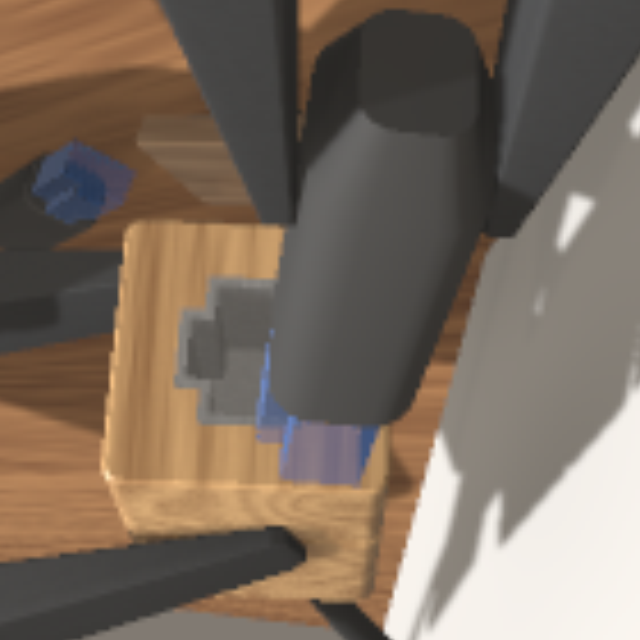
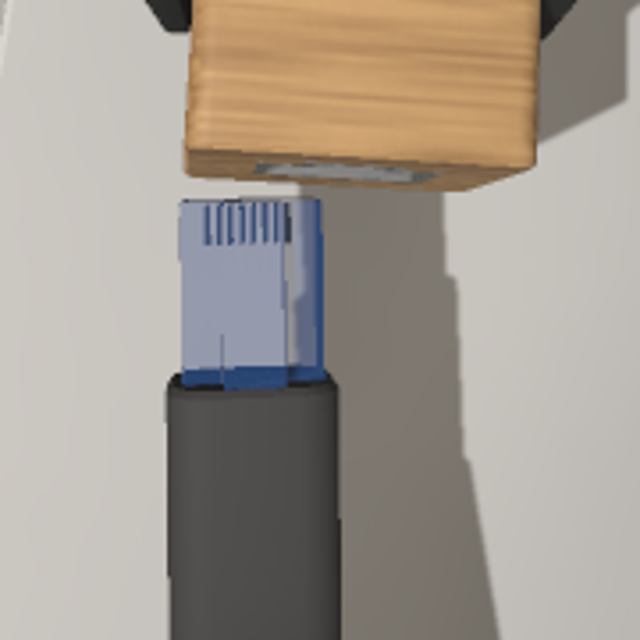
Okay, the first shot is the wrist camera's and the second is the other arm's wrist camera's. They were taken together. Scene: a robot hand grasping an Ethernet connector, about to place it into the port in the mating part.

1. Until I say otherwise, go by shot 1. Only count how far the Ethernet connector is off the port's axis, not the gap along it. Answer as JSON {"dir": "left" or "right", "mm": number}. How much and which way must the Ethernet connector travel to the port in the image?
{"dir": "left", "mm": 5.6}
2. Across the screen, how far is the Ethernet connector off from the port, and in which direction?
5.6 mm to the right
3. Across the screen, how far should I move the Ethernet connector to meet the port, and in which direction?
5.6 mm to the left
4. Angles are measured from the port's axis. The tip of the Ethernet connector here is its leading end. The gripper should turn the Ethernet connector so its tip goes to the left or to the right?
So the tip goes to the right.
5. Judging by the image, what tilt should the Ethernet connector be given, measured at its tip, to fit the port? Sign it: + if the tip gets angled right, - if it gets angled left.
6°
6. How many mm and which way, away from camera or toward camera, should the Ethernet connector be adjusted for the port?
7.7 mm away from the camera.
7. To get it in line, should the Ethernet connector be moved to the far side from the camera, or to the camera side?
To the far side from the camera, 7.7 mm.
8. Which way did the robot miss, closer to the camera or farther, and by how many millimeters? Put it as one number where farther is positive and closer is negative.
-7.7 mm
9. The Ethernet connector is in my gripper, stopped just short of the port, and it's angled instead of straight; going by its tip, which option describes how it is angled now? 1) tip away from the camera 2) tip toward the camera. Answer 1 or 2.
2
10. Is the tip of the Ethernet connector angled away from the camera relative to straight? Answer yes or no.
no
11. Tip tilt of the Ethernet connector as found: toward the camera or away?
As found, the tip is tilted 4° toward the camera.
